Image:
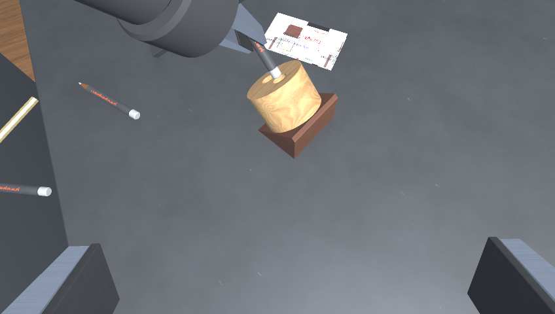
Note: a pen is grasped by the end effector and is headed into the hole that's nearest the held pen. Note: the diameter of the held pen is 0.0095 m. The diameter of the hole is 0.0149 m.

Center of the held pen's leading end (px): (277, 76)
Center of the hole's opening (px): (279, 78)
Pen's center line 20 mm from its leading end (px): (266, 58)
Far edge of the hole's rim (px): (278, 76)
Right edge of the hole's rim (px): (285, 74)
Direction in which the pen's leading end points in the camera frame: [0.52, 0.70, 0.49]
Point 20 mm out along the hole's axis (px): (268, 61)
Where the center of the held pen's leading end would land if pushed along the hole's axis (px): (279, 79)
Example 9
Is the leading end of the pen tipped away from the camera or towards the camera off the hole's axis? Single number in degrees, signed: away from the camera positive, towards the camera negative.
0
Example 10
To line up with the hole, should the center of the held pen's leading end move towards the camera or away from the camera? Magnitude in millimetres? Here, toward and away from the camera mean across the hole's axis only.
Hard to tell from this view: somewhere between 3 mm towards and 10 mm away. A closer look or another angle would help.
